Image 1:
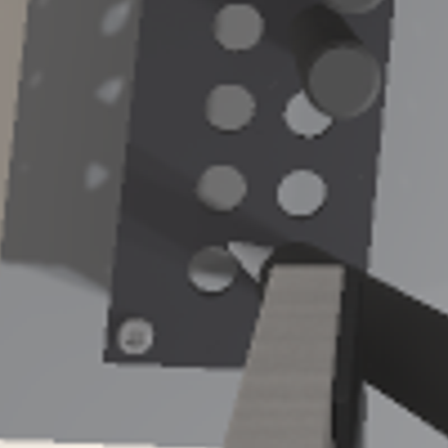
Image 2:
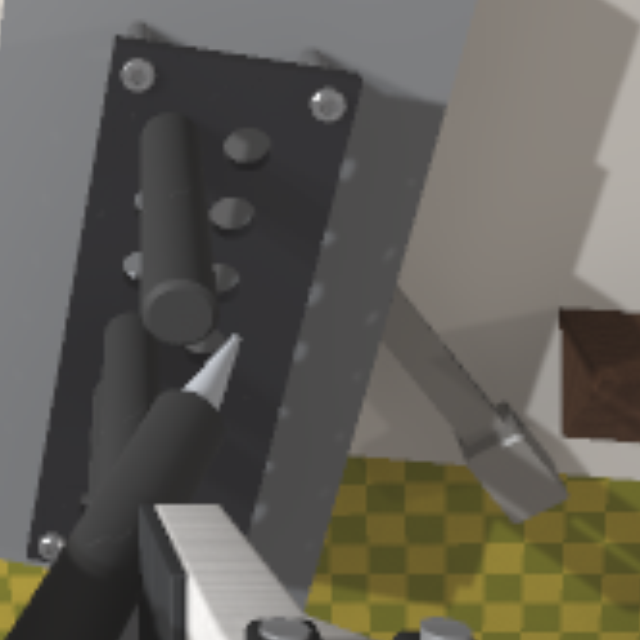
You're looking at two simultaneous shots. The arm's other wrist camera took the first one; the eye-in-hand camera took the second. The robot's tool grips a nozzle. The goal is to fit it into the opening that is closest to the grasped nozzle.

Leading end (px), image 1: (232, 245)
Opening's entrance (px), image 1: (221, 190)
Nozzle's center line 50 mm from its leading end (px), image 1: (366, 325)
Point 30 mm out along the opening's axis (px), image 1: (218, 227)
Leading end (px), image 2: (236, 338)
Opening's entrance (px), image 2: (232, 218)
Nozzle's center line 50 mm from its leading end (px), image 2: (130, 522)
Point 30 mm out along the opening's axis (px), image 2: (244, 296)
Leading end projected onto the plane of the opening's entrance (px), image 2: (220, 218)
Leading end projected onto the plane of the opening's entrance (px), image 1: (233, 188)

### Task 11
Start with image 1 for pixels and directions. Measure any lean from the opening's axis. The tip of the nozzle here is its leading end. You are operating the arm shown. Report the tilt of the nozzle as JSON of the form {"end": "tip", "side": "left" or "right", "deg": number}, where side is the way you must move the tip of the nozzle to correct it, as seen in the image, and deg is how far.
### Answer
{"end": "tip", "side": "right", "deg": 20.2}
